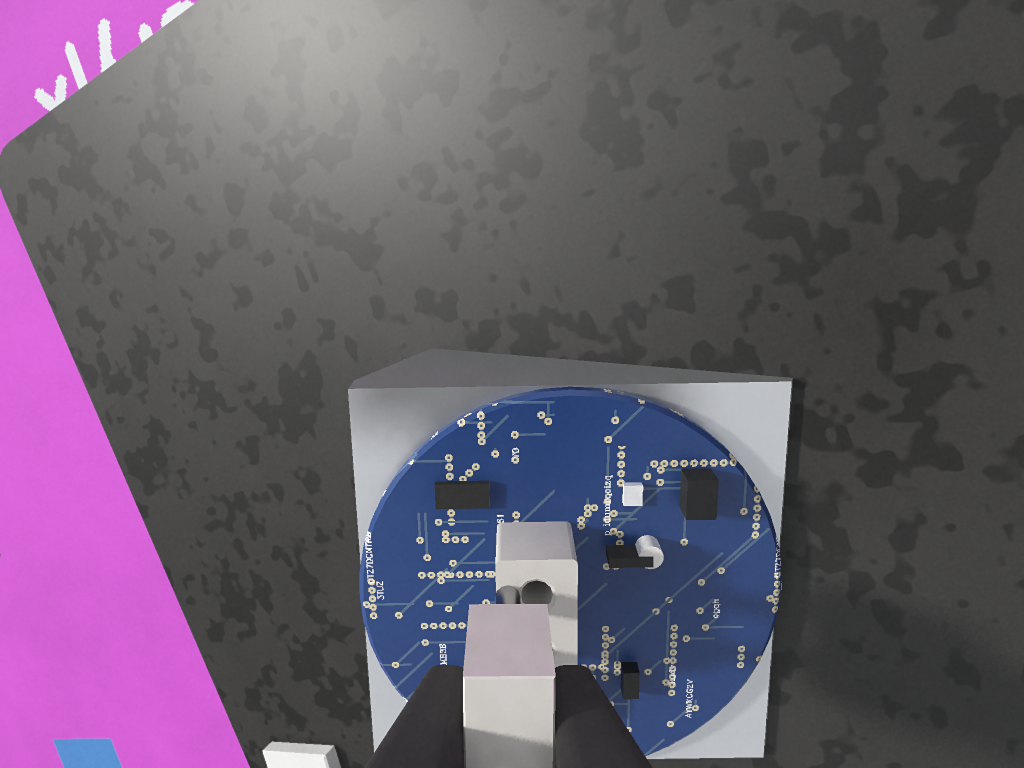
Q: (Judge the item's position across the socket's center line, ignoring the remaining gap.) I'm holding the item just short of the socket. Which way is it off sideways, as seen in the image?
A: Left.

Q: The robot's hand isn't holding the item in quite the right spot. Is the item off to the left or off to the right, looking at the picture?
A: It's off to the left.

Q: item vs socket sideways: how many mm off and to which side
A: 5.6 mm, left

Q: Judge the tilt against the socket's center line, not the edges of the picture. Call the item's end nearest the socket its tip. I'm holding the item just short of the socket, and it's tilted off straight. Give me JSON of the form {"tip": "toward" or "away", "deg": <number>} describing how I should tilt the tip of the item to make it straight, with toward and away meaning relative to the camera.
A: {"tip": "toward", "deg": 4}

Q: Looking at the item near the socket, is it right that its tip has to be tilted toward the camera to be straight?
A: Yes
